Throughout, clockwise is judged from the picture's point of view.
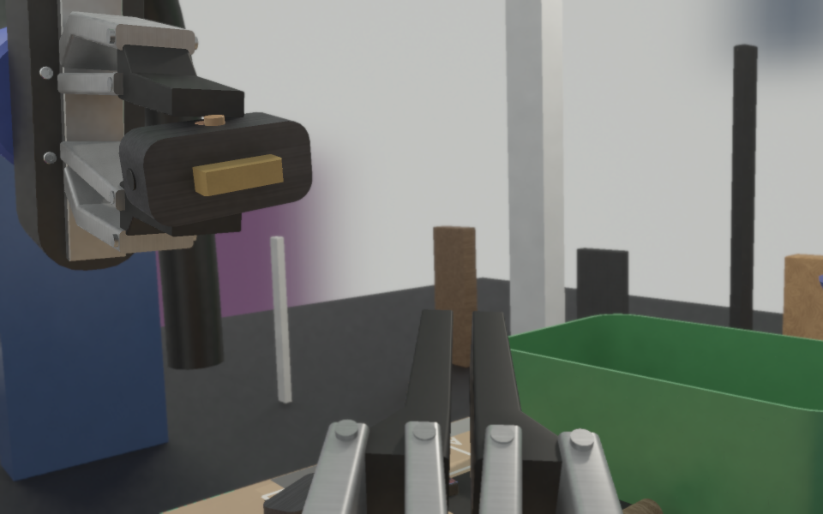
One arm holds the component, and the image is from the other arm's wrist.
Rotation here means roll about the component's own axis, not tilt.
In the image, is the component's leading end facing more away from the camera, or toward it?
toward
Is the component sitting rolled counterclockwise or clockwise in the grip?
counterclockwise
